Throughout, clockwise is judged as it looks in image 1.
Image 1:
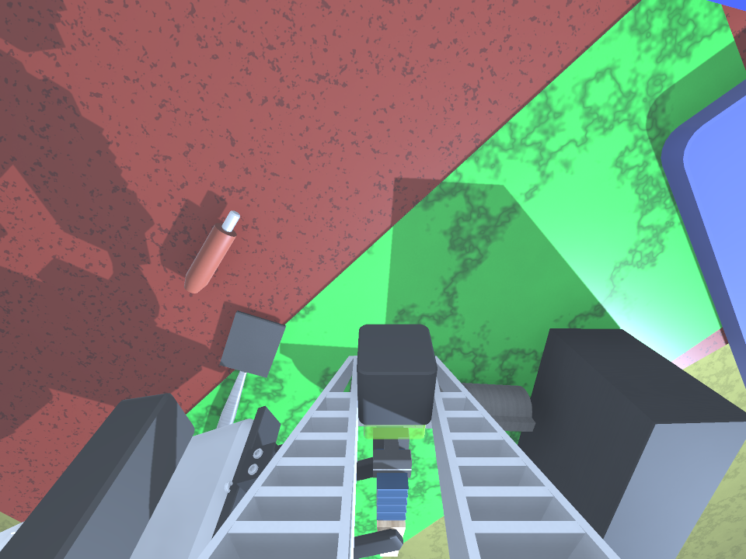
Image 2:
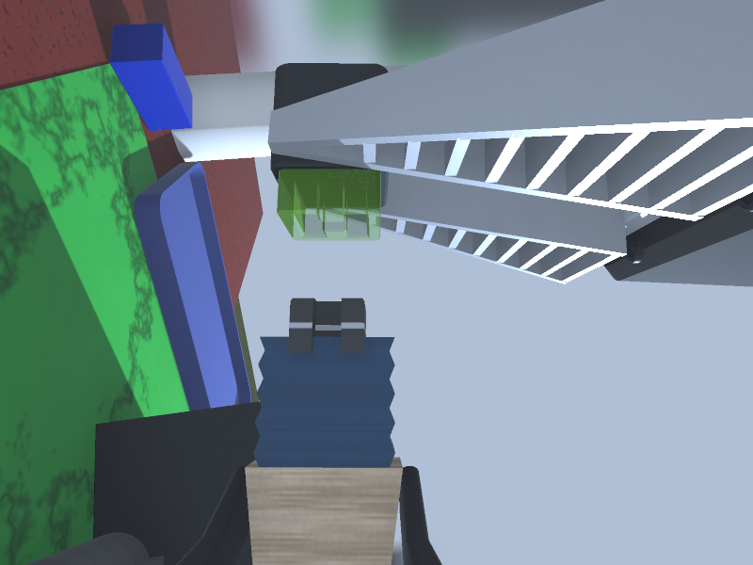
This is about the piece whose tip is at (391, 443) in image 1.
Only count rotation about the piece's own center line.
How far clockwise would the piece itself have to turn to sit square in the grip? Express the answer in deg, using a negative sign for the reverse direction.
0
